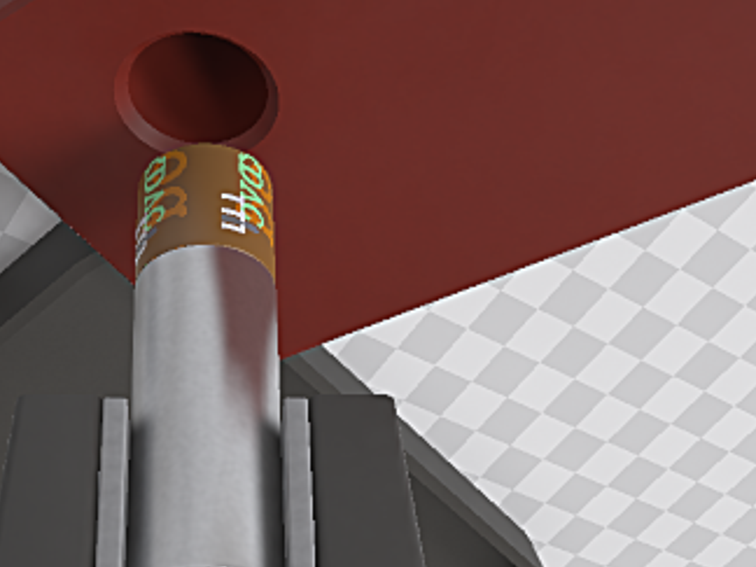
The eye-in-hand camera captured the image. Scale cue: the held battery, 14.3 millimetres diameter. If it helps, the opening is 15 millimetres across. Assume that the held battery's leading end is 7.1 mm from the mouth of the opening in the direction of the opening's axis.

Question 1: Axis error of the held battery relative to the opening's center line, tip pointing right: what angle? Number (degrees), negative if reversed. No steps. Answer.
-6
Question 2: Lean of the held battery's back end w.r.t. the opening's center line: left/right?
Right
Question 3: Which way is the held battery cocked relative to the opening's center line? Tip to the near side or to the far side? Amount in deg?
0°
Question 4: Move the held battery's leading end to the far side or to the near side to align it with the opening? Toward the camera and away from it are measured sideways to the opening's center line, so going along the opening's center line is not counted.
Near side
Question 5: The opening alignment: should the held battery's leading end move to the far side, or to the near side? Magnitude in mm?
Near side, 5.9 mm
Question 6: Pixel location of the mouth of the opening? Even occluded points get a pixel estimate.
(196, 99)
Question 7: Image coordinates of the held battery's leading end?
(205, 190)
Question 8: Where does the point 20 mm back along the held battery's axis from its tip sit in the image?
(205, 339)
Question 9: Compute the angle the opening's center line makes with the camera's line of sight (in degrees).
42°
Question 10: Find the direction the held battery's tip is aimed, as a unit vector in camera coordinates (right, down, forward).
[0.00, -0.85, 0.53]
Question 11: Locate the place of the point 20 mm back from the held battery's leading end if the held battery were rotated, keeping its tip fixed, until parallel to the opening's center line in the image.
(184, 336)
